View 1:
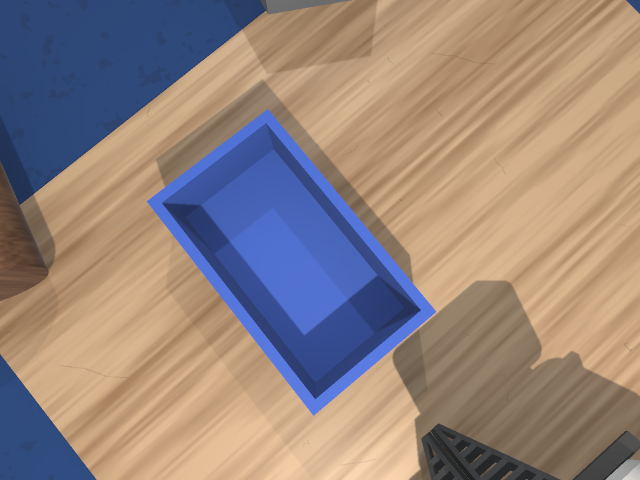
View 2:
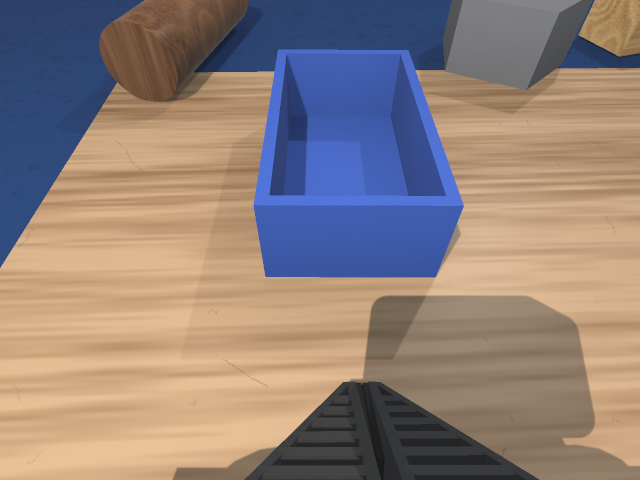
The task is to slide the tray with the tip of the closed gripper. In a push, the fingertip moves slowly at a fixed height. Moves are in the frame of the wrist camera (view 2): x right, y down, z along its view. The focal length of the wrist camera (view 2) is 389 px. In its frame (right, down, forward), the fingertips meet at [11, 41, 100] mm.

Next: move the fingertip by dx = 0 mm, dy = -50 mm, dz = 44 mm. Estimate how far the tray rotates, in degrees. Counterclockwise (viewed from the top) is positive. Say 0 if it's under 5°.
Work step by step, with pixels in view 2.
The push goes from [361, 398] to [347, 214].
In view 2, it goes mostly up.
The center of mass is at [345, 156]. Projected to the push's height, it's at [344, 171].
The push's line passes through the center of mass.
Pushing up, through the center of mass, slides it with almost no turn.
Answer: 0
